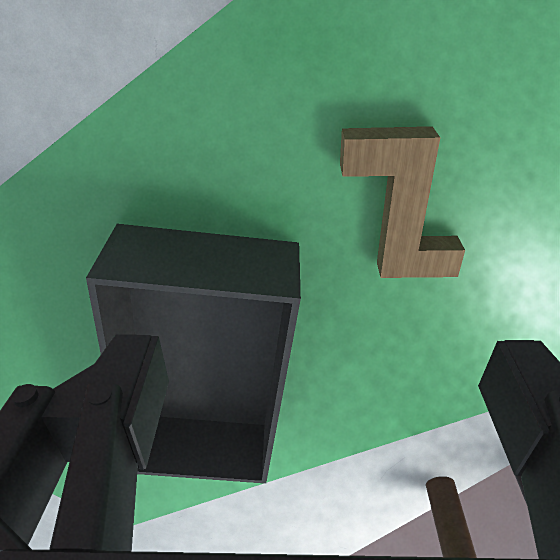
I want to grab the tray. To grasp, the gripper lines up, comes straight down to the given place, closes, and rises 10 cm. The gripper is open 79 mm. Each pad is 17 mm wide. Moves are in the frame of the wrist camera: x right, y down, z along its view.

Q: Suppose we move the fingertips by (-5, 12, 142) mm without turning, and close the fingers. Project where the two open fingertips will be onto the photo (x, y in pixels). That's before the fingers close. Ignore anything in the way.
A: (220, 335) and (362, 337)

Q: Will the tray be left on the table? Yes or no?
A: Yes
